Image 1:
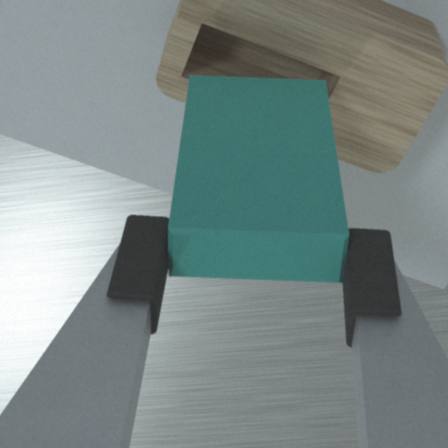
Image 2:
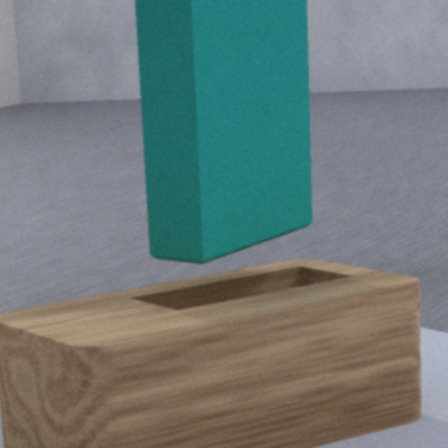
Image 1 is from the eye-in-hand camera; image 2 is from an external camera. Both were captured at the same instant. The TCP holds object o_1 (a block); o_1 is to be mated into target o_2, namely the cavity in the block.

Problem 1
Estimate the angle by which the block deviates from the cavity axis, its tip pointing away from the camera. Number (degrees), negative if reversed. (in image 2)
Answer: +3
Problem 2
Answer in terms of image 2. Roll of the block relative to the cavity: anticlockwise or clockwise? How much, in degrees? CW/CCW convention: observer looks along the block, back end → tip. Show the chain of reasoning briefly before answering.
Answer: Across its tip, its midline runs from (211, 240) to (256, 245)
Matched to the cavity, that would run from (218, 238) to (249, 246)
So it's rolled about 19° anticlockwise
Final answer: 19° anticlockwise
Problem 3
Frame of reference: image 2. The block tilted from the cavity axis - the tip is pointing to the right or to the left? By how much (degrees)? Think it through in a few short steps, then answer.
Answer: Tip at (233, 242)
30 mm back along its center line: (227, 88)
If it were straight, that would be at (226, 88)
The difference has a component of 1.2 px to the right
At about 5.24 px/mm, that's 1.2 / 5.24 = 0.2 mm
Its back end leans asin(0.2 / 30) = 0° that way
Final answer: 0°
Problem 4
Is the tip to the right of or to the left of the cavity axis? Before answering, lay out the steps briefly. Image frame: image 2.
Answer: Tip at (233, 242), cavity at (242, 287)
Gap along the axis ≈ 8.6 mm
Pushed straight in, it lands at (235, 285)
Its miss has a component of 6.4 px to the left
Scale that way ≈ 5.07 px/mm
Offset = 6.4 / 5.07 = 1.3 mm
Final answer: left
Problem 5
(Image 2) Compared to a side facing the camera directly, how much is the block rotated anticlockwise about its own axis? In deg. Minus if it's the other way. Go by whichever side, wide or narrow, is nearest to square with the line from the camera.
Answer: -36
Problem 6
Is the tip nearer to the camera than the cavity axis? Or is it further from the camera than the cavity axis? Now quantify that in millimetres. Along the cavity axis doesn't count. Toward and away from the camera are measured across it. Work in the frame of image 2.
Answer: 1.8 mm further
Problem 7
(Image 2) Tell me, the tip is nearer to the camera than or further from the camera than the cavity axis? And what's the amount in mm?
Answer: 1.8 mm further
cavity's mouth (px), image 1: (260, 76)
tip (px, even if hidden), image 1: (256, 97)
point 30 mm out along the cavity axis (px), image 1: (256, 130)
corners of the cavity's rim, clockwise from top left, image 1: (201, 23), (340, 76), (315, 126), (181, 76)
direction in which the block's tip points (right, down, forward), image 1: [0.03, -0.58, 0.81]
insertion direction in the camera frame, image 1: [0.07, -0.61, 0.79]
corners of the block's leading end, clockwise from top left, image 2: (157, 259), (261, 223), (305, 227), (202, 264)
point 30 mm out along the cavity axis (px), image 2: (235, 133)
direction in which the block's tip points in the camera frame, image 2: [0.07, 0.95, 0.31]
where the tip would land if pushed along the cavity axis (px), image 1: (257, 82)
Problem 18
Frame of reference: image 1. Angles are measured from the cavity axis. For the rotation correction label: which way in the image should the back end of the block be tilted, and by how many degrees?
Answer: Left, 2°
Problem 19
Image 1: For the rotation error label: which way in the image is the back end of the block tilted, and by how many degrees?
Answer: Right, 2°
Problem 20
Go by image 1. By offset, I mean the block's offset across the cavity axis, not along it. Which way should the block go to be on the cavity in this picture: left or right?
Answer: right
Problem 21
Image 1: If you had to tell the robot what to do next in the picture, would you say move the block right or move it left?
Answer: I'd say move it right.
